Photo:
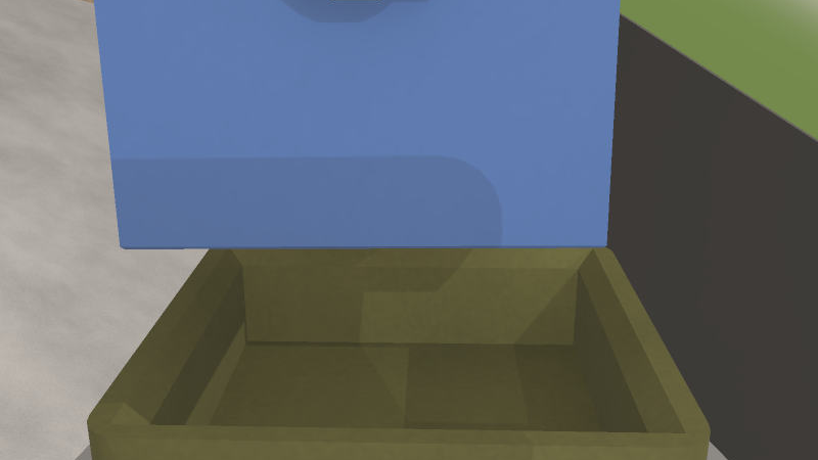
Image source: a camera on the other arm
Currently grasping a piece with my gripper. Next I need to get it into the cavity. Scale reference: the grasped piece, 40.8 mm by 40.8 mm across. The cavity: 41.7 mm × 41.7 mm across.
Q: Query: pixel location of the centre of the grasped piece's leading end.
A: (375, 197)
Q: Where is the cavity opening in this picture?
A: (403, 317)
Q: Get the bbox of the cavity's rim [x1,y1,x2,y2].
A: [141, 250, 654, 420]
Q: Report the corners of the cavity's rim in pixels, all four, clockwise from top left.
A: (241, 250), (579, 253), (654, 420), (141, 412)
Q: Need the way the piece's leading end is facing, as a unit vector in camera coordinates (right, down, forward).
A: [0.02, 0.95, 0.30]
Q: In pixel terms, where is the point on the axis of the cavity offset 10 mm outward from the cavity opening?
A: (403, 223)
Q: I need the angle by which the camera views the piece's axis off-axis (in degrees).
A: 78°
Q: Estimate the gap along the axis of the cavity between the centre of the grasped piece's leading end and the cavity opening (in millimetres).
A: 11 mm
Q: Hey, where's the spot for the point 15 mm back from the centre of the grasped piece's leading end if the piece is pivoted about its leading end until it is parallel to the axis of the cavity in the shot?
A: (373, 50)
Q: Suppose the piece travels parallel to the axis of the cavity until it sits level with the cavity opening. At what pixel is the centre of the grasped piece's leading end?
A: (376, 294)
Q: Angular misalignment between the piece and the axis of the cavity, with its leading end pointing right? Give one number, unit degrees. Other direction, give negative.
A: 0
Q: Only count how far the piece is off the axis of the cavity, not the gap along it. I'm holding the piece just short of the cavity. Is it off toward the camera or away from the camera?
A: It's off away from the camera.
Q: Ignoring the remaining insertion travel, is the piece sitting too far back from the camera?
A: Yes.
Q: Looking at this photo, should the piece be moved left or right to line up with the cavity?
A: It should be moved right.
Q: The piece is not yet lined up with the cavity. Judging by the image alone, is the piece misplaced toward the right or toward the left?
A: Toward the left
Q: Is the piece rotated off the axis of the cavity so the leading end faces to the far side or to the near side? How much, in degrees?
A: near side, 3°
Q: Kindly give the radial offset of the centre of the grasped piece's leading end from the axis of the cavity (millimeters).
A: 7 mm
